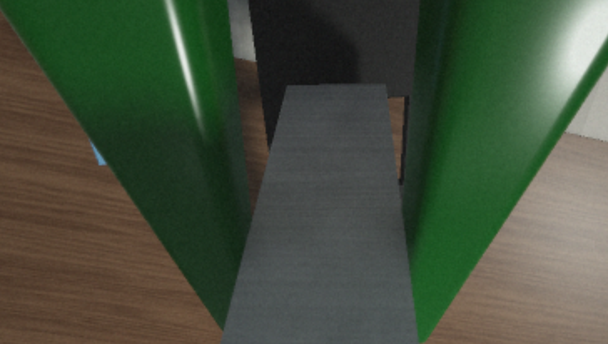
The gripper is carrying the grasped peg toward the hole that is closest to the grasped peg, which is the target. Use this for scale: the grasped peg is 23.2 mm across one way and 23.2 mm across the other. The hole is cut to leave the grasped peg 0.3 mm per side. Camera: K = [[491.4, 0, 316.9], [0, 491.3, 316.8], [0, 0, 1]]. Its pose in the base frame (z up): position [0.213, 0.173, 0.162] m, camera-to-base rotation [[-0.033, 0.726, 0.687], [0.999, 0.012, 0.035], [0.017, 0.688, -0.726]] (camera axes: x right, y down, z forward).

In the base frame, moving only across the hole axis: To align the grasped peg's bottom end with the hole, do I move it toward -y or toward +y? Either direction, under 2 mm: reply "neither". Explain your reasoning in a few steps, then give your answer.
Move to the right ≈ 5.6 mm, along [-0.22, 0.98, 0.00]
Move away from the viewer ≈ 7.9 mm, along [0.98, 0.22, 0.00]
y: 5.6 × 0.98 + 7.9 × 0.22 = 7.2 mm
Answer: +y
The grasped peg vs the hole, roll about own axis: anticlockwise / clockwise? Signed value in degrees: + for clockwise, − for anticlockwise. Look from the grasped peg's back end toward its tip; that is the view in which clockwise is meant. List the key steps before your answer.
Across its tip, its midline runs from (290, 132) to (382, 132)
Matched to the hole, that would run from (290, 134) to (382, 130)
So it's rolled about 2° clockwise
Answer: 2
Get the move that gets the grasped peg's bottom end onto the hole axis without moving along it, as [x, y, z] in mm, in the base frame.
[6.5, 7.2, 0.0]
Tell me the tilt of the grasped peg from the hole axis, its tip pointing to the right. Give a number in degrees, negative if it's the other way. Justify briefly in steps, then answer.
Tip at (336, 132)
50 mm back along its center line: (329, 254)
If it were straight, that would be at (348, 249)
The difference has a component of 20.1 px to the left
At about 5.59 px/mm, that's 20.1 / 5.59 = 3.6 mm
Its back end leans asin(3.6 / 50) = 4° that way, so its tip points to the right
Answer: 4
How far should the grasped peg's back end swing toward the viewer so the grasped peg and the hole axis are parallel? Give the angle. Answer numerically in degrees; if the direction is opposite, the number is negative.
1
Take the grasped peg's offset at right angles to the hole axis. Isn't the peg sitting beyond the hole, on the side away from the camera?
No
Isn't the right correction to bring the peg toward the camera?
No
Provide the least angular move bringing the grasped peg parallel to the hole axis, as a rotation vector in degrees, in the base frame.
[-4, -1, 0]
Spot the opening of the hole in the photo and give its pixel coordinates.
(359, 146)
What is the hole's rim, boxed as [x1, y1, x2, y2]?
[313, 97, 406, 188]
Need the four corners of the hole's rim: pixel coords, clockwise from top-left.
(313, 104), (406, 97), (401, 183), (318, 188)
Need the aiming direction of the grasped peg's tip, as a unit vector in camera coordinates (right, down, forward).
[0.05, -0.70, 0.71]
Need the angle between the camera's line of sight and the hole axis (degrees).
25 degrees
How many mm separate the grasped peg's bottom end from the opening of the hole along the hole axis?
7.1 mm
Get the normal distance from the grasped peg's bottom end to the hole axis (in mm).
9.7 mm
